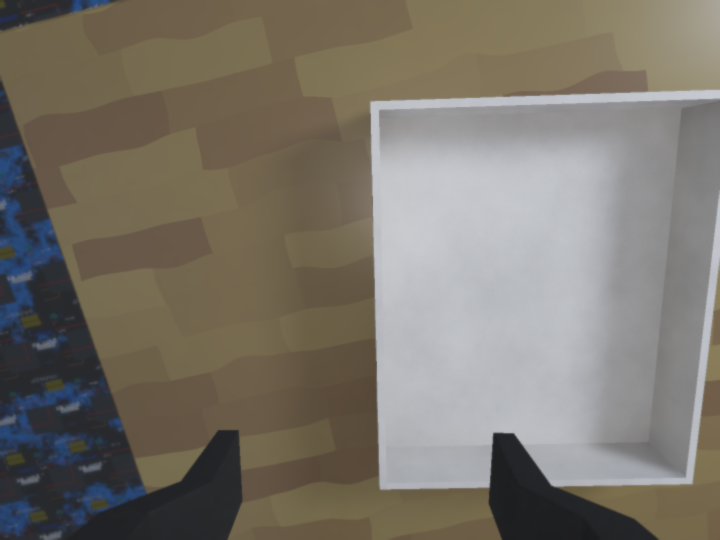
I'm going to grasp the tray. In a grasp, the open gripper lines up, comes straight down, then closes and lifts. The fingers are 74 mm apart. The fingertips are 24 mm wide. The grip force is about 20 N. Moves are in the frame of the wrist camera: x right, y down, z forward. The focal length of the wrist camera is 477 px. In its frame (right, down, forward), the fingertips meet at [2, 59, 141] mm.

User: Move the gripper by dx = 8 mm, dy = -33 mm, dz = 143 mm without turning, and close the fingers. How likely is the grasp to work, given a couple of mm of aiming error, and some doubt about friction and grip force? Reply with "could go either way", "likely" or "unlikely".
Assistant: likely

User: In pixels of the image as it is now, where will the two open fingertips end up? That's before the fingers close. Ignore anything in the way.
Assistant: [314, 311] and [438, 312]

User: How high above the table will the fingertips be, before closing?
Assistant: 9 mm

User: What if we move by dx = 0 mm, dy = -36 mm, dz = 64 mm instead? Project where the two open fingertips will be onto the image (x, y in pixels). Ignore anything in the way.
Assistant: [277, 321] and [449, 323]

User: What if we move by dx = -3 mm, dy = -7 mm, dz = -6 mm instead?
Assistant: [226, 448] and [486, 450]
